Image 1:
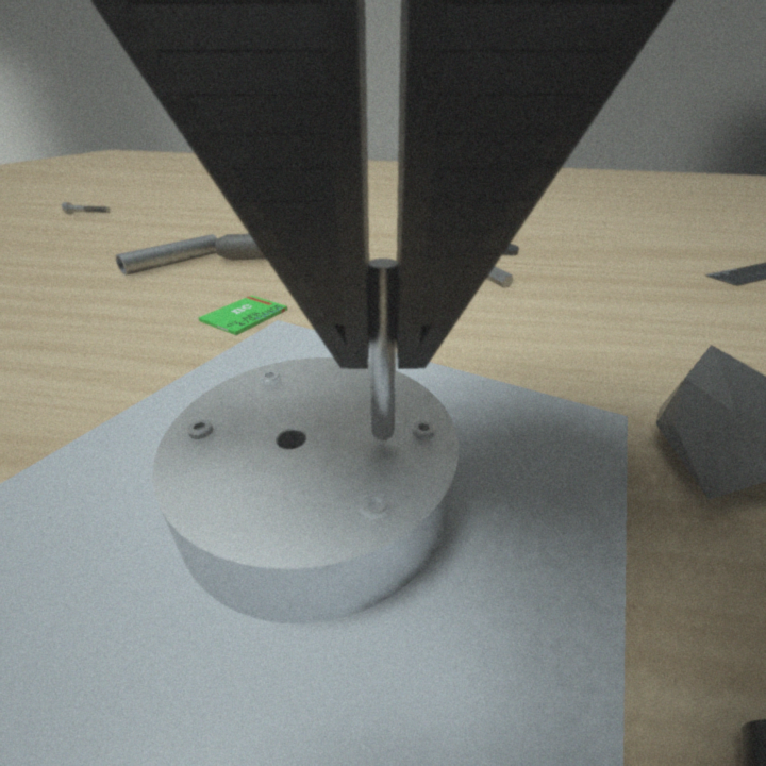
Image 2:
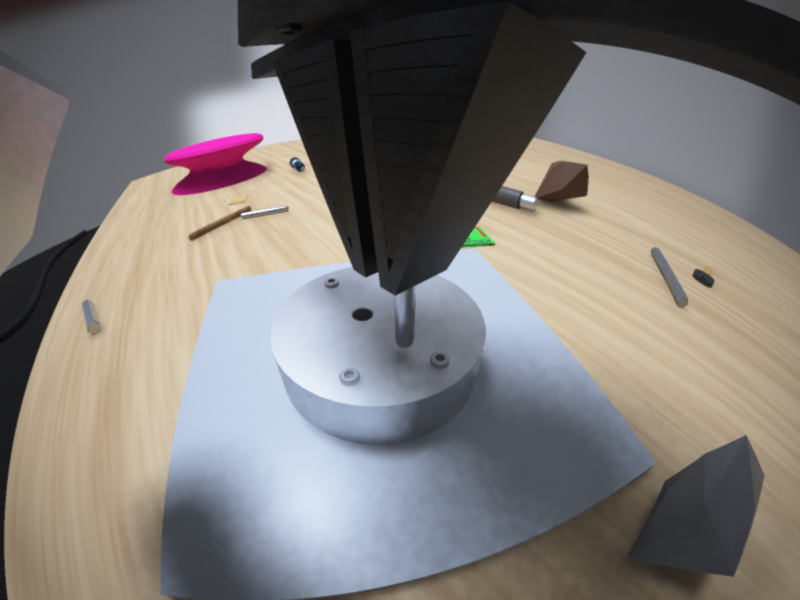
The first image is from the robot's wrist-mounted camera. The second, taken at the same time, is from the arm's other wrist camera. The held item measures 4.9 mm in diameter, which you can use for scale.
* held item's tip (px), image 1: [383, 437]
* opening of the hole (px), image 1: [291, 438]
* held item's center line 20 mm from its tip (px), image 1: [383, 355]
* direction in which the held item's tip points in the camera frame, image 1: [0.00, 0.82, 0.57]
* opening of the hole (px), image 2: [362, 314]
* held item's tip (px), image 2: [404, 345]
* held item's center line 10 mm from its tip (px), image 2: [404, 314]
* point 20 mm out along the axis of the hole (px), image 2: [358, 254]
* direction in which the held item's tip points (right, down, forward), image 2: [0.00, 0.82, 0.57]
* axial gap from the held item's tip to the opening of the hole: 2 mm
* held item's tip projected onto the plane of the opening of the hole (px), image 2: [404, 350]
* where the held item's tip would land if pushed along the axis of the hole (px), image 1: [382, 443]
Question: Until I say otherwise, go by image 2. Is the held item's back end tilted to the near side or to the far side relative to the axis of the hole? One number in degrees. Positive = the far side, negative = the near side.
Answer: +1.0
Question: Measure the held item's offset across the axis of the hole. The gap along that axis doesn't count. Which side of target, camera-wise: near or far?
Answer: Near.
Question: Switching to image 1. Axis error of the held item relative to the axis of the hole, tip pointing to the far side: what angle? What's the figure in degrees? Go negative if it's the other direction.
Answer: -0.2
